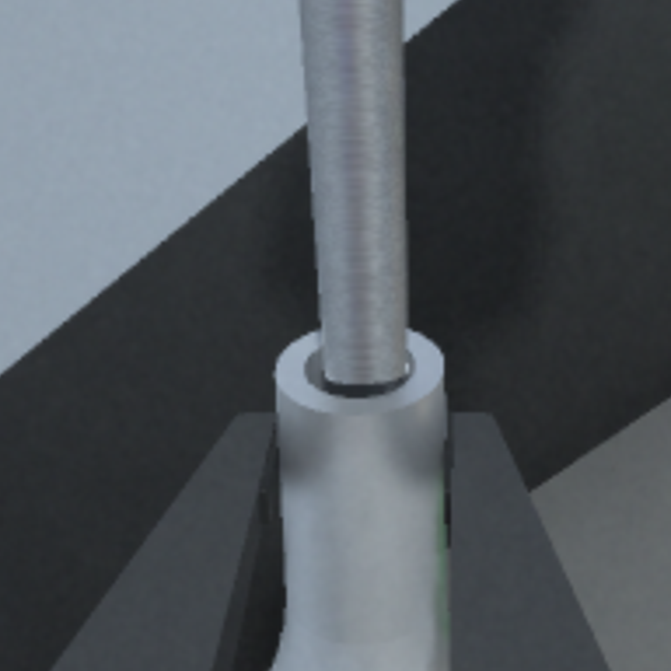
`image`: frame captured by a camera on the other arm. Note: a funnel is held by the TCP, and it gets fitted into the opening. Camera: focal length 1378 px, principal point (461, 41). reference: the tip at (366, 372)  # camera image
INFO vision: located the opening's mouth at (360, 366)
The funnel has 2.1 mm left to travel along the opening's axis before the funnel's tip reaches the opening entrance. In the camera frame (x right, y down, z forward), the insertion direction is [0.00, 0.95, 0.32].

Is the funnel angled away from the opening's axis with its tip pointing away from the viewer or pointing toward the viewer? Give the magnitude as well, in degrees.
Toward, 17°
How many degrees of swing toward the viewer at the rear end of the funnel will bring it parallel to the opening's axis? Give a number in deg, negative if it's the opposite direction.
17
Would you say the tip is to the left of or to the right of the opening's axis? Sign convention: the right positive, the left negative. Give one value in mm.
1
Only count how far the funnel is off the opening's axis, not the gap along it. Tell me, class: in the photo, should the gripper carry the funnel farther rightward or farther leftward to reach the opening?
It should carry it farther leftward.
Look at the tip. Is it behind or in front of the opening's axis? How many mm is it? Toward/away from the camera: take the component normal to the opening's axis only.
In front, 5 mm
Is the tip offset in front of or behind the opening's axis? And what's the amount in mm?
In front, 5 mm
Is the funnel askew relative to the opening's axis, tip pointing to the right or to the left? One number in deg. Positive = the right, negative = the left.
1
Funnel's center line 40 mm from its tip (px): (352, 35)
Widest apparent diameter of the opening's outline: 112 px
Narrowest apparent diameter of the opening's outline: 61 px
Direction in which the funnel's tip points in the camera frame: [0.04, 1.00, 0.03]
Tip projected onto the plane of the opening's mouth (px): (366, 388)
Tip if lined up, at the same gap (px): (359, 351)
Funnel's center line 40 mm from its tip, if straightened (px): (358, 54)
